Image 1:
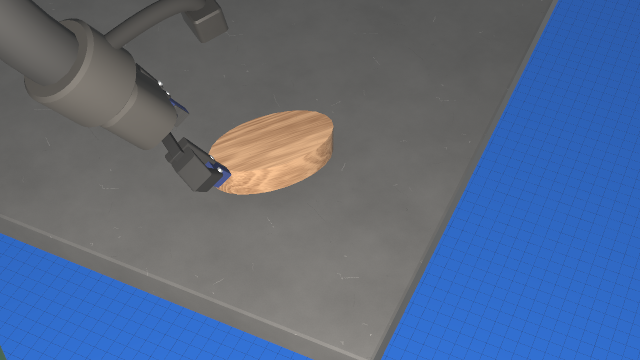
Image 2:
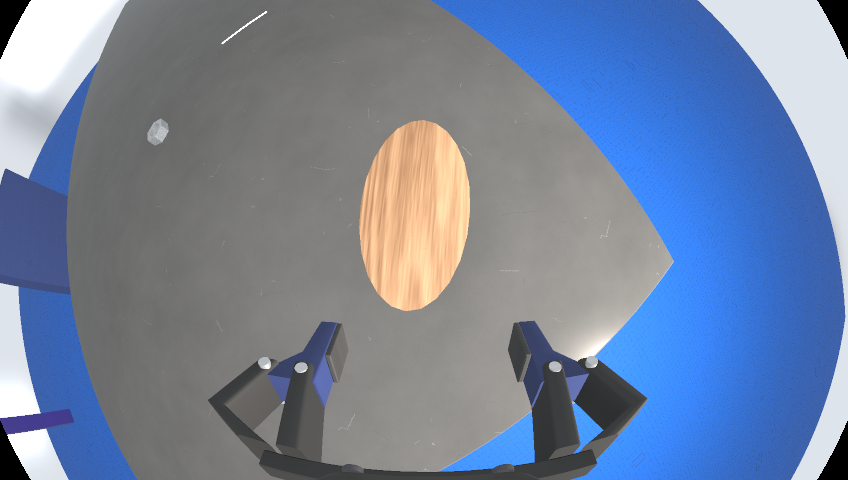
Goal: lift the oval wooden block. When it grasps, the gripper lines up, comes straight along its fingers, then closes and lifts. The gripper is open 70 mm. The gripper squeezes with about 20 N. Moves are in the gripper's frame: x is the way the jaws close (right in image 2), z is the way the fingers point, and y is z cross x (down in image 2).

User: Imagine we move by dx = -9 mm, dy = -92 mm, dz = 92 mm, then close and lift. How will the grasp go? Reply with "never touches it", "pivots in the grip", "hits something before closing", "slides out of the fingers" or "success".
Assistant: never touches it
